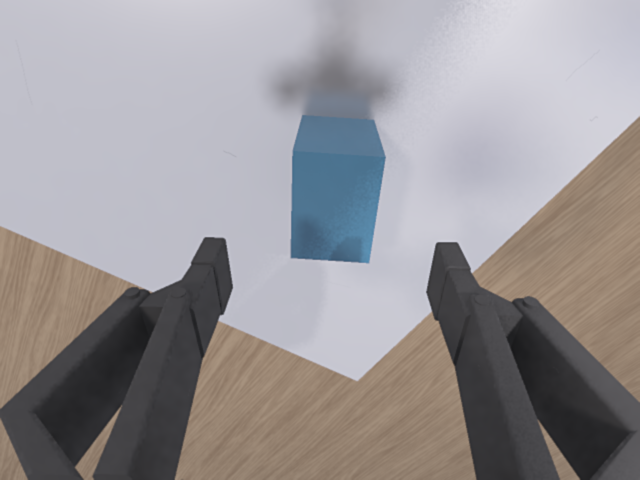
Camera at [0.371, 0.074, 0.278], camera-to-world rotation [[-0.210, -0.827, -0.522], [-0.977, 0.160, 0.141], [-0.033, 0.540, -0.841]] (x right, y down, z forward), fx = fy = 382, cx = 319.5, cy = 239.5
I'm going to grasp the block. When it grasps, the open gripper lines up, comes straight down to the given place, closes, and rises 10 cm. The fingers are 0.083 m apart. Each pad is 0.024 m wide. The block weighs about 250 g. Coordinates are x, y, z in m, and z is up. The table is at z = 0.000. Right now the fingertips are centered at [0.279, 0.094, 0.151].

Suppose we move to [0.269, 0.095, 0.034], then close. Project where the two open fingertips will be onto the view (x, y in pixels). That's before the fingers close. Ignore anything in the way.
[271, 174] and [393, 176]

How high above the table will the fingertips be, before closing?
0.034 m

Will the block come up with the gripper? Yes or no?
Yes

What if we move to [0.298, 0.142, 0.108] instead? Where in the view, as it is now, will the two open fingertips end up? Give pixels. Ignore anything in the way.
[146, 198] and [311, 201]

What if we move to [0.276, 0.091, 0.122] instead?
[251, 233] and [424, 236]

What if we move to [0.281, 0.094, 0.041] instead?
[267, 162] and [394, 164]
